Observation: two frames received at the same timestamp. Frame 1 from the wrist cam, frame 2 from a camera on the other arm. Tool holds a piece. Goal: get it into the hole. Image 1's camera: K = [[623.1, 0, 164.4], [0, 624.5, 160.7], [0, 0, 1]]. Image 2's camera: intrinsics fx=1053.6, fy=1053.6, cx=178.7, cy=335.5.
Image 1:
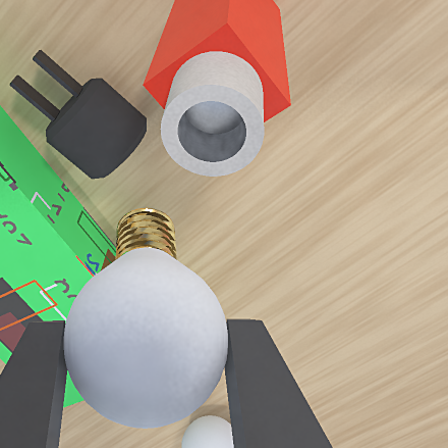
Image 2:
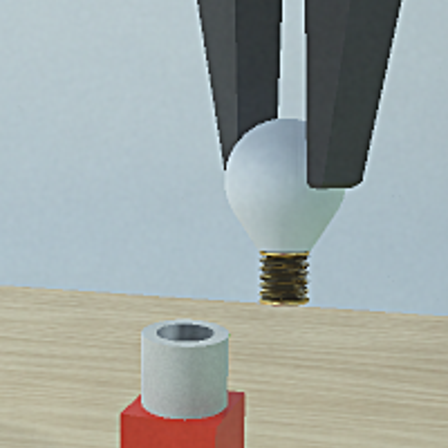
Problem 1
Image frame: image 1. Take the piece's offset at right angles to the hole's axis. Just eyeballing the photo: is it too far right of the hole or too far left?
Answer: It's too far left.

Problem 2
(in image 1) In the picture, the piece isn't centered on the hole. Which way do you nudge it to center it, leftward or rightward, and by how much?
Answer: Rightward, 9.2 mm

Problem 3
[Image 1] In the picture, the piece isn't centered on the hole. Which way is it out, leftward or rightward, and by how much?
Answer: Leftward, 9.2 mm

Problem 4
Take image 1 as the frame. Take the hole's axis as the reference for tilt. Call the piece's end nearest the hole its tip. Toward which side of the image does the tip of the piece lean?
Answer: Left

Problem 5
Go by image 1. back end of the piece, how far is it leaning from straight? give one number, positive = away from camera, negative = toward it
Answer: +3°

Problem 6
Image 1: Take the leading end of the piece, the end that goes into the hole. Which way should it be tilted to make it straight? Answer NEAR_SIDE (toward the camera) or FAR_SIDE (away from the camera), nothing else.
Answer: FAR_SIDE

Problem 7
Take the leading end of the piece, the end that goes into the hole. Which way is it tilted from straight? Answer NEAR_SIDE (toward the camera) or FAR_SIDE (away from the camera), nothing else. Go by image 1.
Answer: NEAR_SIDE

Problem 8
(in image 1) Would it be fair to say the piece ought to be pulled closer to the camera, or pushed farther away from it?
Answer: pulled

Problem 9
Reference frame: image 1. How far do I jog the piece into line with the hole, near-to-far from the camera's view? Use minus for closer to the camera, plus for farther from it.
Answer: -20.4 mm
